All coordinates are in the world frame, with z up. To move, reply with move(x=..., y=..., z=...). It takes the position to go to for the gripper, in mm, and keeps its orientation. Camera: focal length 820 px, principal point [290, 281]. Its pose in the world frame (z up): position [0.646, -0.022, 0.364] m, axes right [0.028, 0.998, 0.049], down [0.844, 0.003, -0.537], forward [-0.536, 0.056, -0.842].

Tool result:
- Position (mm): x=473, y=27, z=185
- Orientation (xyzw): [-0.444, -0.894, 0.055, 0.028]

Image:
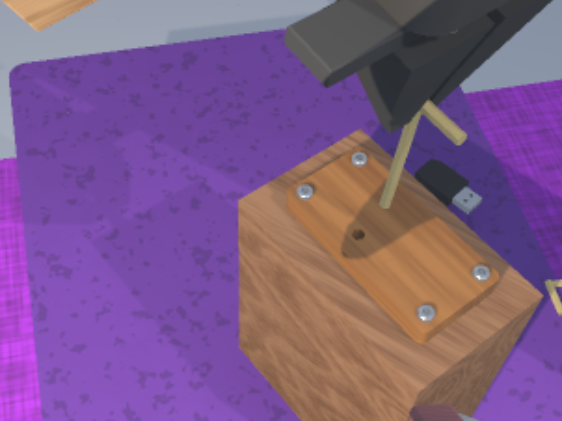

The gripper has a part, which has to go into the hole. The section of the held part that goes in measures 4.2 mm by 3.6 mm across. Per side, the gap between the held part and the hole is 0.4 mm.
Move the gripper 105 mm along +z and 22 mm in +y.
move(x=473, y=49, z=290)

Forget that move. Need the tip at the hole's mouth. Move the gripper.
move(x=475, y=20, z=170)
